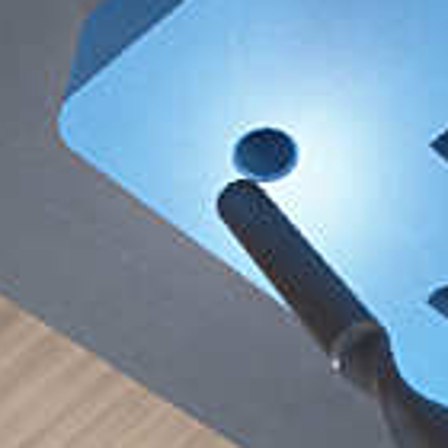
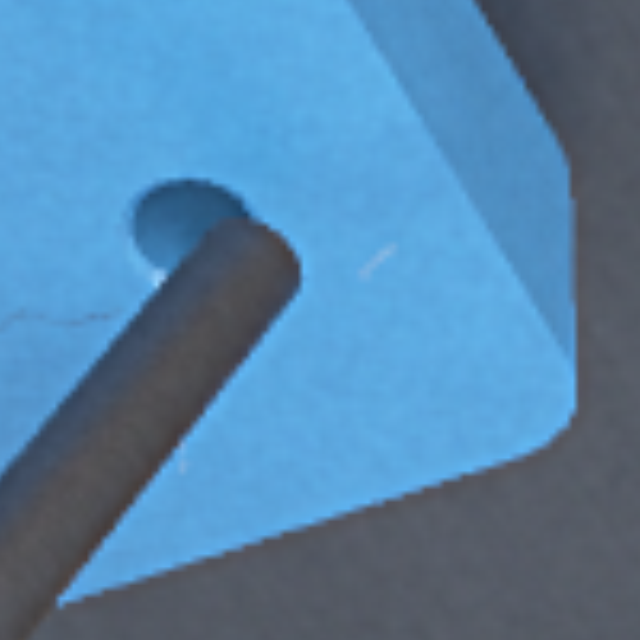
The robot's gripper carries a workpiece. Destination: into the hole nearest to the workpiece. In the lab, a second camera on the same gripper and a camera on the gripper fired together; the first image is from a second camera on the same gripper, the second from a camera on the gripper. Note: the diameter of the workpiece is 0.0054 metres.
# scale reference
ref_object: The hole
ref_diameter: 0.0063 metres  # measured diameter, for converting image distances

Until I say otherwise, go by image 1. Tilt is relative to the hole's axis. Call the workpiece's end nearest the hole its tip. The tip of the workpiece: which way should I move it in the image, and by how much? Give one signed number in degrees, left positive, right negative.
-19°
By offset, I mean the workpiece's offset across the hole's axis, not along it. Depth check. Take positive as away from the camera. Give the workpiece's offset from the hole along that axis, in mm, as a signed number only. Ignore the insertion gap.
+2.8
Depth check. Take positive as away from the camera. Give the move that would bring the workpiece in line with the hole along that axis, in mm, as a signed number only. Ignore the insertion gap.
-2.8
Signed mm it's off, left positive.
3.0 mm
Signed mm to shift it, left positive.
-3.0 mm
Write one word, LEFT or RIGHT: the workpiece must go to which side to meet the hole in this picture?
RIGHT
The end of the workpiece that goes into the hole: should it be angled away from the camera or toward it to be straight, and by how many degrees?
Toward the camera, 8°
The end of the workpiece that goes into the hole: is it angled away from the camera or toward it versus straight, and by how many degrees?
Away from the camera, 8°
